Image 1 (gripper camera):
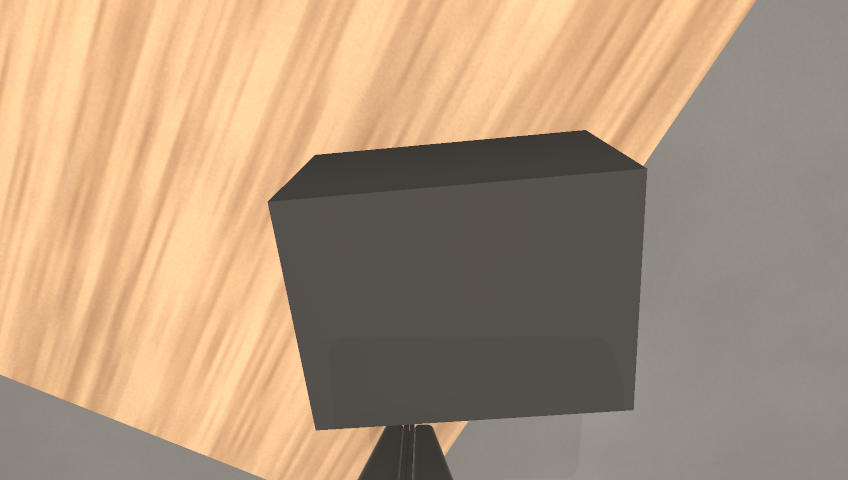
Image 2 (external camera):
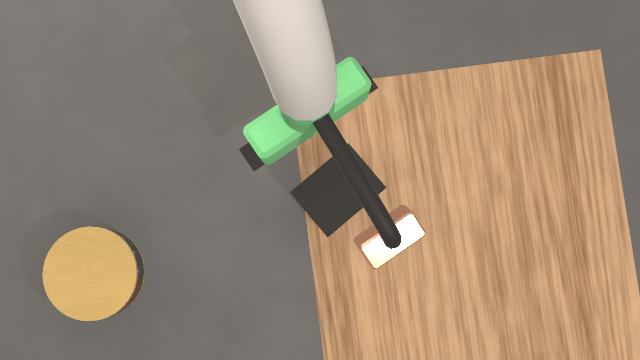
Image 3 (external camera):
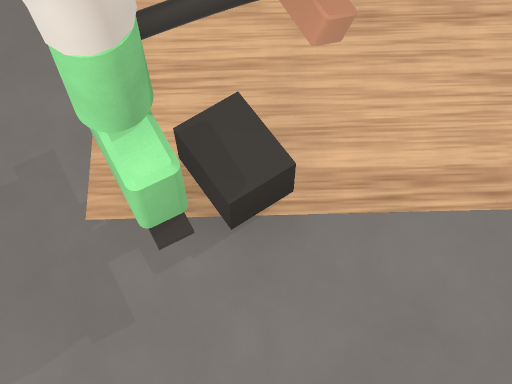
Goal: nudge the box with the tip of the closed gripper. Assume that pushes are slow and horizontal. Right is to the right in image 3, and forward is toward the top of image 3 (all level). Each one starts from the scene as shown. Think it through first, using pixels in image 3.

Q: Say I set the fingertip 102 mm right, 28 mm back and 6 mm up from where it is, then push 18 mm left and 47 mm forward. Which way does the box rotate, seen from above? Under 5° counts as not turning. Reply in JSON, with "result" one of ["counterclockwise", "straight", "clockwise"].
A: Center of mass: (234, 160)
Path: (290, 230) to (263, 168)
Looking along the push, its line passes 19 mm right of the center of mass.
Pushing on the right turns it counterclockwise.
Answer: {"result": "counterclockwise"}

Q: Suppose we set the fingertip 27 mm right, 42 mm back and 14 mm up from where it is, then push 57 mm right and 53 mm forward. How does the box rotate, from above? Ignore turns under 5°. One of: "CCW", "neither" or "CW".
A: Center of mass: (234, 160)
Path: (178, 244) to (264, 173)
Looking along the push, its line passes 20 mm right of the center of mass.
Pushing on the right turns it counterclockwise.
Answer: CCW

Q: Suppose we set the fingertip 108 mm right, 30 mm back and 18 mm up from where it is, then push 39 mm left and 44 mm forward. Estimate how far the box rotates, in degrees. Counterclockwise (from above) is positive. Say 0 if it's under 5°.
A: Center of mass: (234, 160)
Path: (300, 225) to (242, 167)
The line of the push goes through the center of mass.
That leaves almost no lever to turn it.
Answer: 0
